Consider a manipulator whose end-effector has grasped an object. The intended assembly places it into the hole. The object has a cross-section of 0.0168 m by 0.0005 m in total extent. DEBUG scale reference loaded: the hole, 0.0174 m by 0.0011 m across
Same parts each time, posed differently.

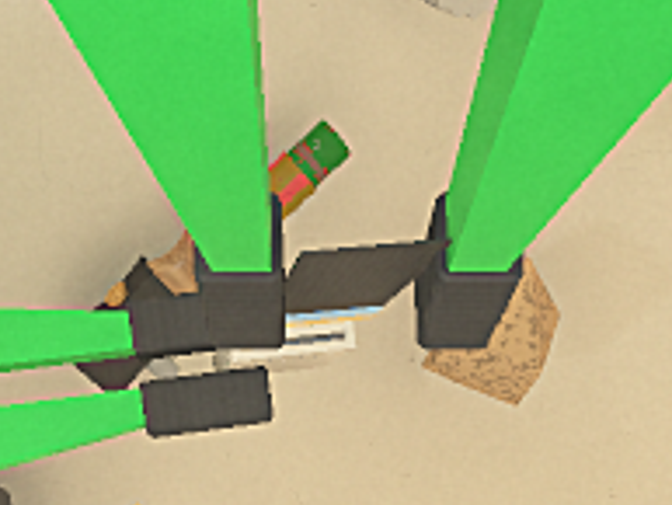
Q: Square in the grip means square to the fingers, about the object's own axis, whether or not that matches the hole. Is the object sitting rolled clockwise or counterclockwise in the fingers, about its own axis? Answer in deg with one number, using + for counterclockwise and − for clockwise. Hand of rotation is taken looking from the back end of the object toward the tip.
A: 7
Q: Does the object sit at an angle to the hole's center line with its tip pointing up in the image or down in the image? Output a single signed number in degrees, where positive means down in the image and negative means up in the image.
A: -1
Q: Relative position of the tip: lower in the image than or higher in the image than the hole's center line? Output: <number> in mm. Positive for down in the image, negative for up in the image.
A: 0
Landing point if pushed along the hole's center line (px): [292, 341]

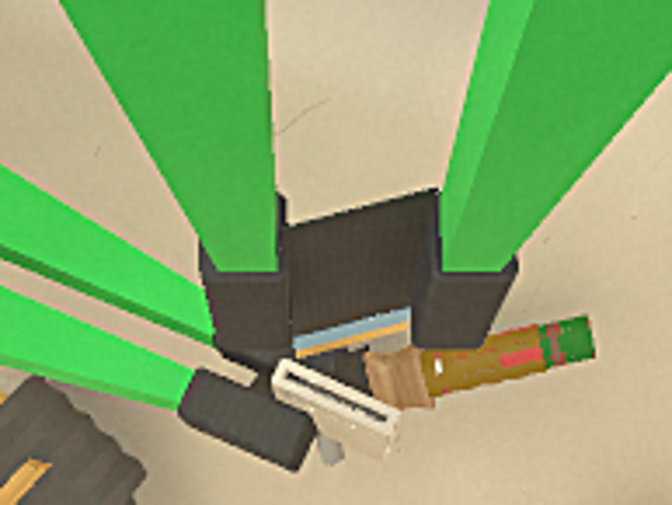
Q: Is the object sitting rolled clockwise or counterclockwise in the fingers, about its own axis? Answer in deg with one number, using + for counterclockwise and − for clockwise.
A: 15
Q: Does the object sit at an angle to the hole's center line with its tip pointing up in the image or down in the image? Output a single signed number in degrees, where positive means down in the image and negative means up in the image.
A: 0
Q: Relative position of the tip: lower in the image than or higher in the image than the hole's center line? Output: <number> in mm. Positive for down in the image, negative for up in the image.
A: -5
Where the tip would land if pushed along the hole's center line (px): [350, 364]

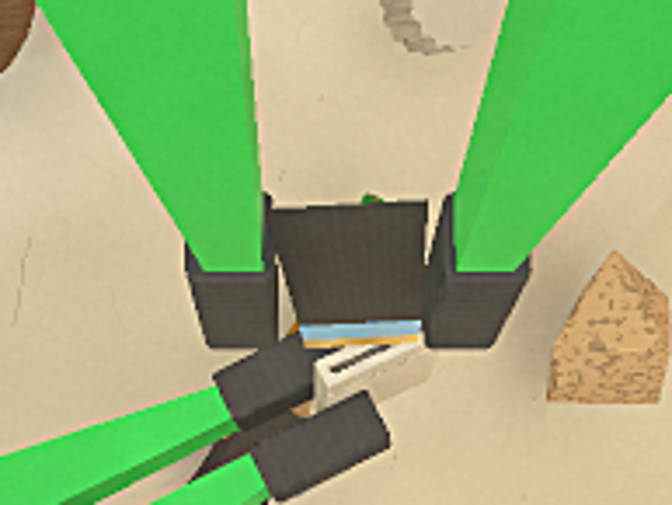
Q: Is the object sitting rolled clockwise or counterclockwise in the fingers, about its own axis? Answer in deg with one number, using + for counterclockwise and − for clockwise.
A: 1
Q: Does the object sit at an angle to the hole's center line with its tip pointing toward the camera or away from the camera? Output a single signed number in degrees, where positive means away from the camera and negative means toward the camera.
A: 4
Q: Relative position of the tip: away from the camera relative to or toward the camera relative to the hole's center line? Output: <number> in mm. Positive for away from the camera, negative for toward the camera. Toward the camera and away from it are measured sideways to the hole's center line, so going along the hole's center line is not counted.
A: -3
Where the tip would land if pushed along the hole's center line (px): [359, 359]

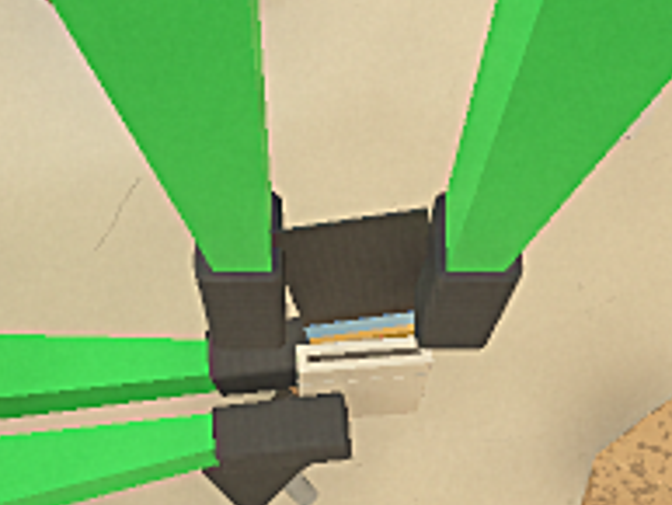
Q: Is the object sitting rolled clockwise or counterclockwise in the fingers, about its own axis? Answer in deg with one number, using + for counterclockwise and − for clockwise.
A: 7
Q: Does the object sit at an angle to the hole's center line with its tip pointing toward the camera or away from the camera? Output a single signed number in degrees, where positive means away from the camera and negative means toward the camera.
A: 10
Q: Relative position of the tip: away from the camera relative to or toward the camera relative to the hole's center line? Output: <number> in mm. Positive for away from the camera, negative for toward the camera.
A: 0
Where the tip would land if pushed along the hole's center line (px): [365, 353]

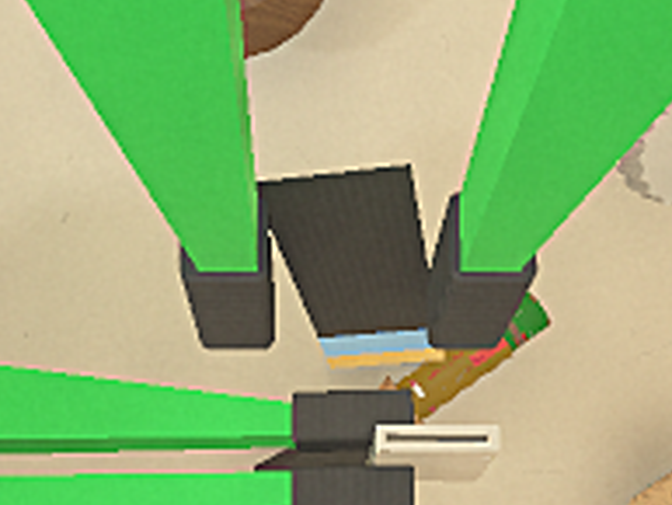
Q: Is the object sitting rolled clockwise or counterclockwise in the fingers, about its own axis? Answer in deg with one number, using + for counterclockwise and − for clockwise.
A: -1
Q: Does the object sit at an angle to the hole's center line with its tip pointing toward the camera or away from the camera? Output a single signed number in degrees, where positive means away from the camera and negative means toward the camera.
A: -1
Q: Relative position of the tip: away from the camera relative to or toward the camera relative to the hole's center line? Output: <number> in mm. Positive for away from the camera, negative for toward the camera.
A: 2
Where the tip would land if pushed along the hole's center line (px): [377, 405]

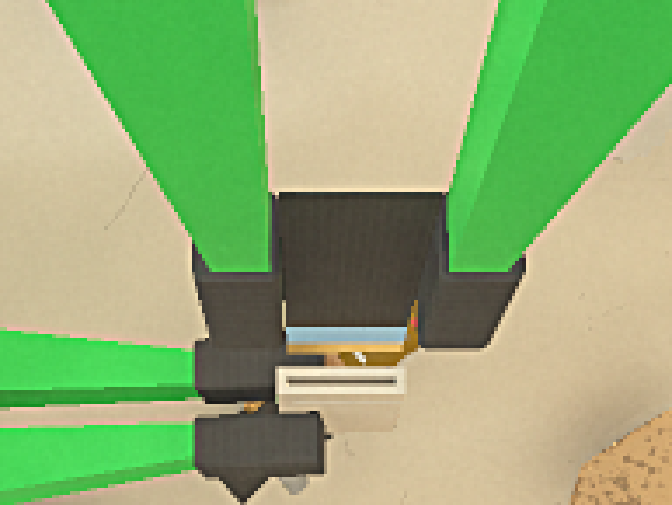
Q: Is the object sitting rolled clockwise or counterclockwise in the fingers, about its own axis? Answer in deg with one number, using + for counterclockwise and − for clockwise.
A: 0
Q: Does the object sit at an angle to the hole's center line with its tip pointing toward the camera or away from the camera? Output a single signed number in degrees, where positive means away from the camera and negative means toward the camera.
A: 0
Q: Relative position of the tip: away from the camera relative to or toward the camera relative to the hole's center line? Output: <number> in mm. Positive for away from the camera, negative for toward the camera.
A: 0
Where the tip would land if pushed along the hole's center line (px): [341, 380]

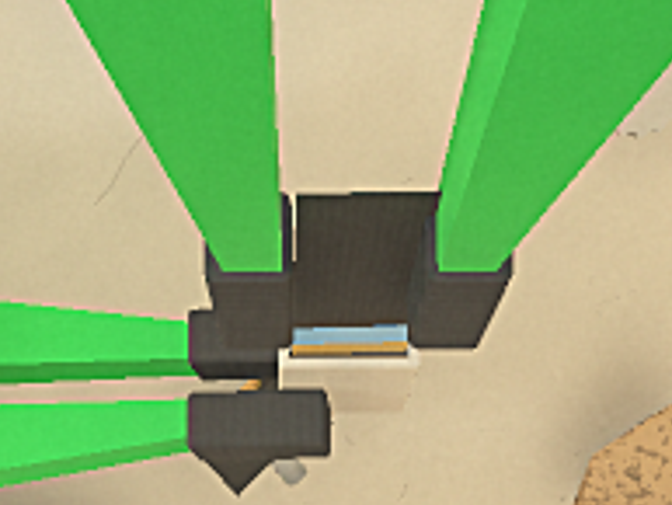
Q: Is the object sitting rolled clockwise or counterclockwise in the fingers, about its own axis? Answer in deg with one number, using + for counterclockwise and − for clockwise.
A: 2
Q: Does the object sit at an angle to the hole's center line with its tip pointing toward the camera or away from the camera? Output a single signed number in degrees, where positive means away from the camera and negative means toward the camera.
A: 0
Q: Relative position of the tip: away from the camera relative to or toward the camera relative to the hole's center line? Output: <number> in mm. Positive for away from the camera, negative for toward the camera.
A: 0
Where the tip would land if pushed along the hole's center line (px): [349, 351]

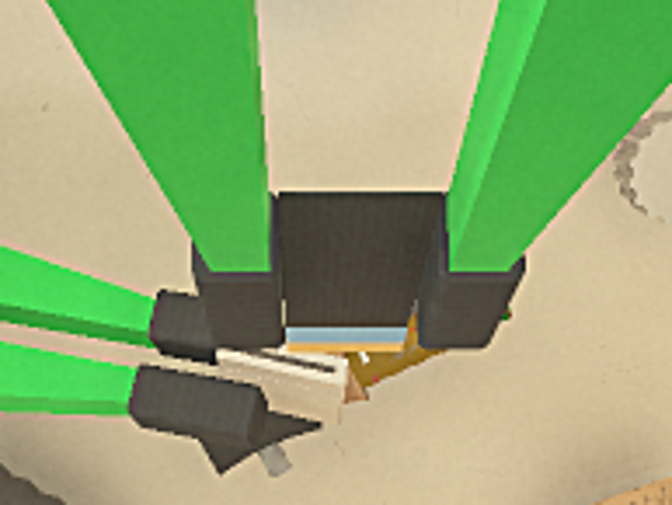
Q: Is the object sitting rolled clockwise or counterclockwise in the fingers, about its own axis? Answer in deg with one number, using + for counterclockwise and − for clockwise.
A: 0
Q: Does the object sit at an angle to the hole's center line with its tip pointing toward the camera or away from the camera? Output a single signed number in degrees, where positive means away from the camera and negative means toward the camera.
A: 0
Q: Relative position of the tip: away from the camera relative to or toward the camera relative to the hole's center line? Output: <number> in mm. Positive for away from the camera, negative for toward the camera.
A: -3
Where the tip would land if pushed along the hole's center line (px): [341, 378]
